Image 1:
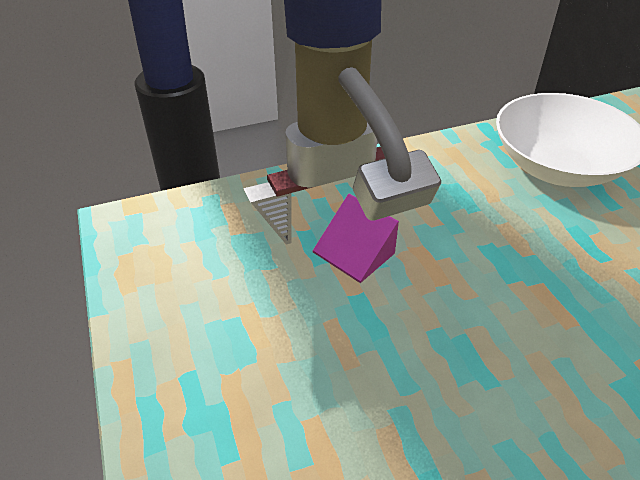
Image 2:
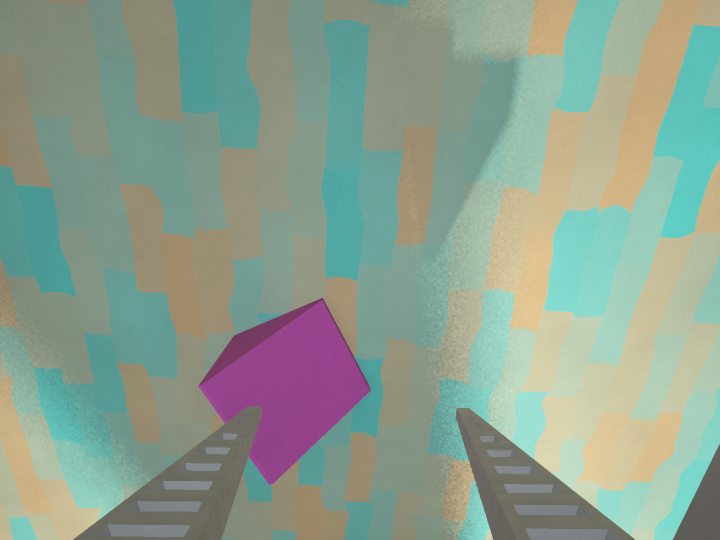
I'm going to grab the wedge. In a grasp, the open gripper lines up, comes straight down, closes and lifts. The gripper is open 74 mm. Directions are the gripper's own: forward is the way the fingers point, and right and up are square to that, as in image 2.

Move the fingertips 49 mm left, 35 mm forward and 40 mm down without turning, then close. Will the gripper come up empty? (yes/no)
yes

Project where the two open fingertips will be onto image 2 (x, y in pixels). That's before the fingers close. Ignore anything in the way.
(191, 425) and (335, 427)

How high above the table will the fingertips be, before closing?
16 mm

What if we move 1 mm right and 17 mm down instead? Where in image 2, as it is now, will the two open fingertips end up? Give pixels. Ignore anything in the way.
(268, 446) and (454, 448)

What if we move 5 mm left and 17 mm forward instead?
(260, 382) and (433, 384)

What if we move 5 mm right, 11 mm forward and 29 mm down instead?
(285, 446) and (455, 448)

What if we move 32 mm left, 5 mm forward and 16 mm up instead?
(178, 365) and (373, 367)

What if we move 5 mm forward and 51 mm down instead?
(274, 497) and (441, 498)

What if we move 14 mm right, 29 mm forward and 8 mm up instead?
(307, 352) and (471, 353)

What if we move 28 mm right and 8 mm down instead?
(334, 427) and (525, 429)
